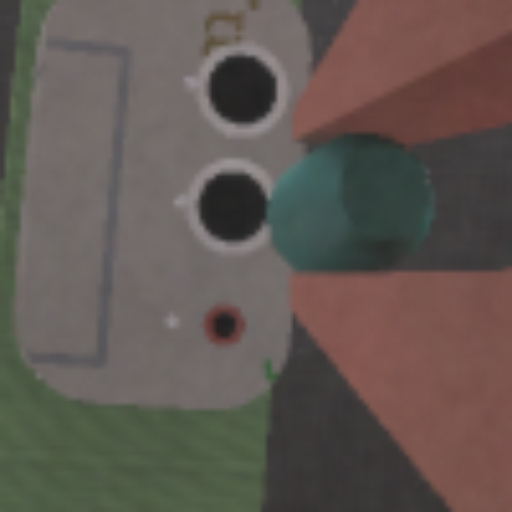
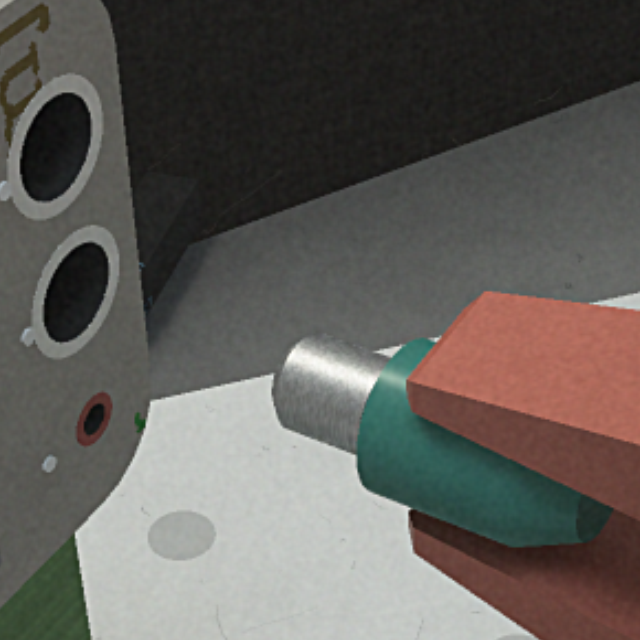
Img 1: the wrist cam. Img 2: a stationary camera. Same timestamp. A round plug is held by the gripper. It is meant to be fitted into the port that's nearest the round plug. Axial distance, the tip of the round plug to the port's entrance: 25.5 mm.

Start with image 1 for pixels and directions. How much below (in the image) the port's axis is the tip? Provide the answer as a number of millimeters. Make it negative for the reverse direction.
+4.7
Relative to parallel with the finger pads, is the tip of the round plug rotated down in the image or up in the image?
Down
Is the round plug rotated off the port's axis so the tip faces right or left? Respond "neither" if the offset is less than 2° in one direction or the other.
neither
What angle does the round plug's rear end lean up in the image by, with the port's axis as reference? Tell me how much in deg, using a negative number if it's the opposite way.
+5
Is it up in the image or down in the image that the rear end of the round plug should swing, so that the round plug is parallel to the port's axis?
Down
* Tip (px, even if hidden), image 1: (302, 230)
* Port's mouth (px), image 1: (233, 206)
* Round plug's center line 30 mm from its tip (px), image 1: (365, 201)
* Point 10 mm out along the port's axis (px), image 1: (248, 203)
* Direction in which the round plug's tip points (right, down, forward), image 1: [-0.26, 0.10, 0.96]
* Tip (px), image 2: (292, 376)
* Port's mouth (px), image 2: (76, 292)
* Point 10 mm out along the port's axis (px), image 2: (149, 322)
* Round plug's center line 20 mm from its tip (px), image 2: (449, 433)
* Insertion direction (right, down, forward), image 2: [-0.85, -0.36, 0.38]
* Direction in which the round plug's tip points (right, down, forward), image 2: [-0.84, -0.31, 0.45]
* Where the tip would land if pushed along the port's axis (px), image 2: (105, 300)
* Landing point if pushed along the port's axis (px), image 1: (258, 235)
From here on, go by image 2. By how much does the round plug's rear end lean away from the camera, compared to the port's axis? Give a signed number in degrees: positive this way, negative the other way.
-5
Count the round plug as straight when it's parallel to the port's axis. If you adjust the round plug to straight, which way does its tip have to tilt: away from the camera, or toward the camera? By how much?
Toward the camera, 5 degrees
